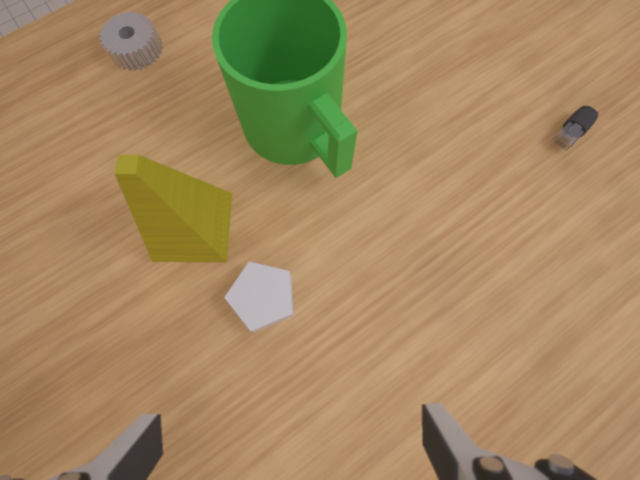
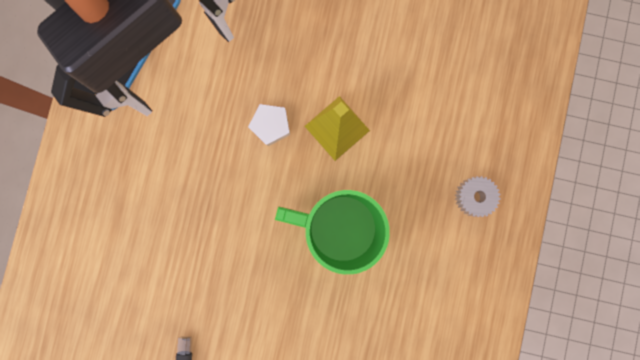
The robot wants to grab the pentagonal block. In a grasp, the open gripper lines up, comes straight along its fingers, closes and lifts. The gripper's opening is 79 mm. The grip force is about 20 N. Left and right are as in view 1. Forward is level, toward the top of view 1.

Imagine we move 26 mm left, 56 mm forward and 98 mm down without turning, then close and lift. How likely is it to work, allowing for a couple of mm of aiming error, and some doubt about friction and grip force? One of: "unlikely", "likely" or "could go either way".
likely
